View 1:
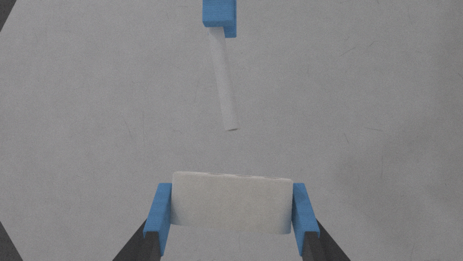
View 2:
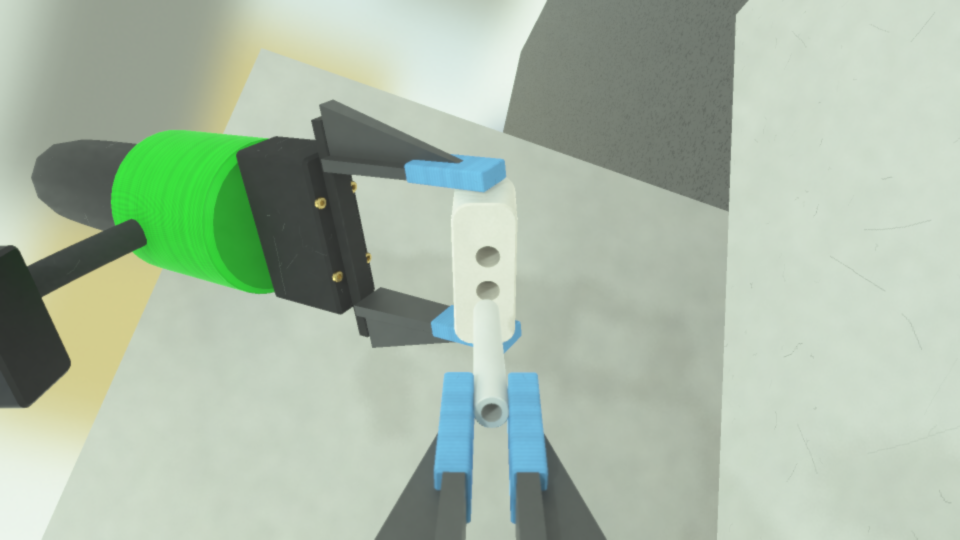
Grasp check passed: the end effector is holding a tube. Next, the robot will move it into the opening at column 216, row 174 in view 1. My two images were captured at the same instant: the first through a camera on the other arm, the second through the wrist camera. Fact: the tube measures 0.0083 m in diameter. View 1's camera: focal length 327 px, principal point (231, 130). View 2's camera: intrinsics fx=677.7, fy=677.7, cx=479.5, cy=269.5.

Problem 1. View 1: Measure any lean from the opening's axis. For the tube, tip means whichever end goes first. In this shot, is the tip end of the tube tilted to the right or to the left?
It's tilted to the right.
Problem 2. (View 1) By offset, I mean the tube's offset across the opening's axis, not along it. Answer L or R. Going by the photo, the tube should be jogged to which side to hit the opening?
L
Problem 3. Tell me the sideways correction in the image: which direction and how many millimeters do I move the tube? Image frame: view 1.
Left, 7 mm
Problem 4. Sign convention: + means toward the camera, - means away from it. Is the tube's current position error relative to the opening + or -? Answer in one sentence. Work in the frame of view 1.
The error is +.
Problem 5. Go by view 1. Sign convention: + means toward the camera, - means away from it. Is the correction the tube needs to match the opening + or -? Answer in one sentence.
The correction is -.
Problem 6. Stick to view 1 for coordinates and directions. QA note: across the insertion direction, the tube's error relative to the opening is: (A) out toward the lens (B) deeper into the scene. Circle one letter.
A
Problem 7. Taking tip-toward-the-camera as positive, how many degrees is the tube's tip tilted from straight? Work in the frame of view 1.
3 degrees
